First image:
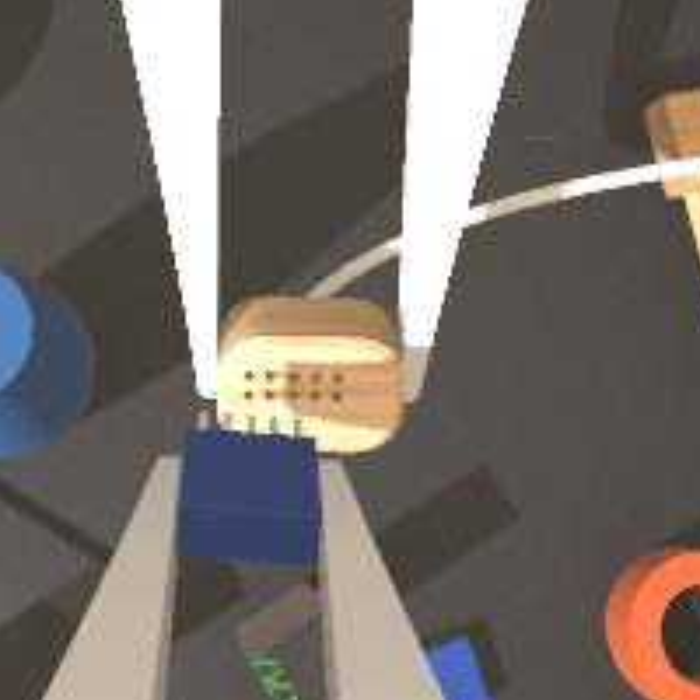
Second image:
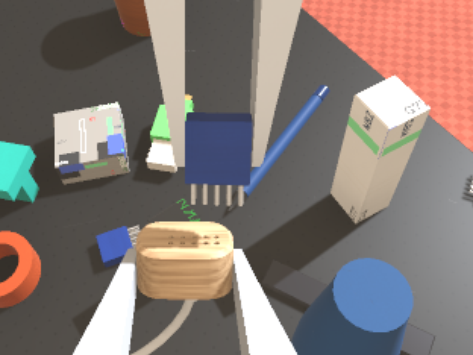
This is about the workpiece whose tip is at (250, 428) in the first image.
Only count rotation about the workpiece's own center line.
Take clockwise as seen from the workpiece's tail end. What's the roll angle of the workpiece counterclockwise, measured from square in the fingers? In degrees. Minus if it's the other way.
-4
